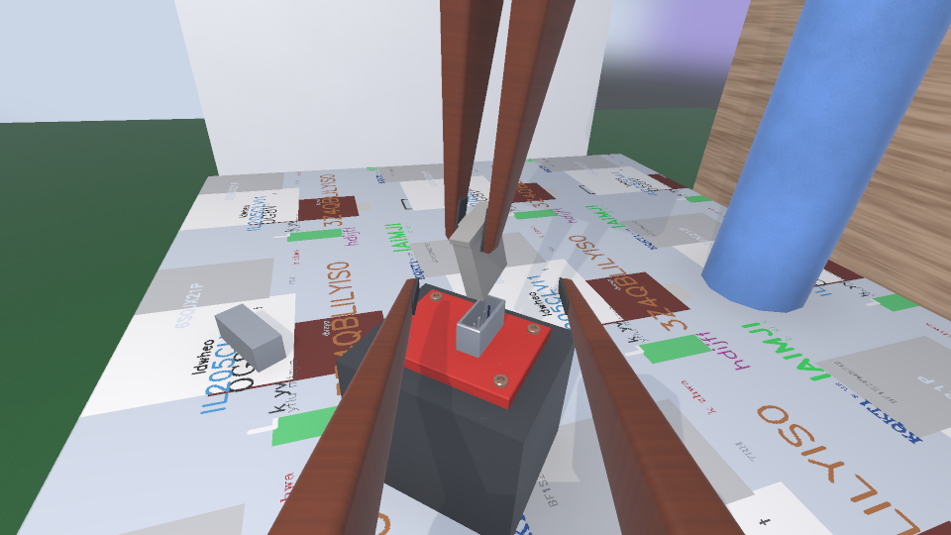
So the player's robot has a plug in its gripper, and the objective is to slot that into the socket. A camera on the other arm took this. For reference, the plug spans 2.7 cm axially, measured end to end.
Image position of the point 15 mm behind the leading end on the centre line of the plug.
(480, 249)
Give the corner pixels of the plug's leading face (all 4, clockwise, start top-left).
(491, 261), (507, 265), (483, 301), (466, 297)
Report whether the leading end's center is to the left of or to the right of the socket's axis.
right
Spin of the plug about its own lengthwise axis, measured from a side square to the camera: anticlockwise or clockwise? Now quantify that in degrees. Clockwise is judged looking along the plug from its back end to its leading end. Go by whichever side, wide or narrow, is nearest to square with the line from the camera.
35° clockwise
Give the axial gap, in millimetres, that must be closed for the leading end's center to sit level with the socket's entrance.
11 mm
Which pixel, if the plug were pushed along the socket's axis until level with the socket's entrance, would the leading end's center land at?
(485, 306)
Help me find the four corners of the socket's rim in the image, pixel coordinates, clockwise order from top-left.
(485, 295), (502, 300), (478, 329), (460, 322)
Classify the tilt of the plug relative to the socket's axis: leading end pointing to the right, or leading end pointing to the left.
right
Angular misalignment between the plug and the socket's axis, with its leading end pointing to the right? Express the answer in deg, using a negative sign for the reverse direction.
12
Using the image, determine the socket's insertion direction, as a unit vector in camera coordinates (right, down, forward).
[-0.04, 0.86, 0.51]
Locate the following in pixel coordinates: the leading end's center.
(487, 280)
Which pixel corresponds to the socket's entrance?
(482, 311)
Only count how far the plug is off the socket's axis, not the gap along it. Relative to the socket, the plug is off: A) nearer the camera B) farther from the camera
B
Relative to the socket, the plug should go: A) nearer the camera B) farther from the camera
A
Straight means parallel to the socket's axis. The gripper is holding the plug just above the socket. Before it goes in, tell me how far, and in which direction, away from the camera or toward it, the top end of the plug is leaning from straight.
11 degrees, toward the camera
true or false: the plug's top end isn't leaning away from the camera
true
